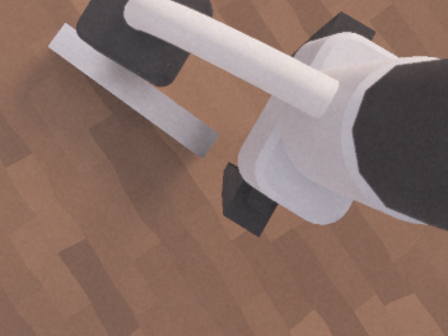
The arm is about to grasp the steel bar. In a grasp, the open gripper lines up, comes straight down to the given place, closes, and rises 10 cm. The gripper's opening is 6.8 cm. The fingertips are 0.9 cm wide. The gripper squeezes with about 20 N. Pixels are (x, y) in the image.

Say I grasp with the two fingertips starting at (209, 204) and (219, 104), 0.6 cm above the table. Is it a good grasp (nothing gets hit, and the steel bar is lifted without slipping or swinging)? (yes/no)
no
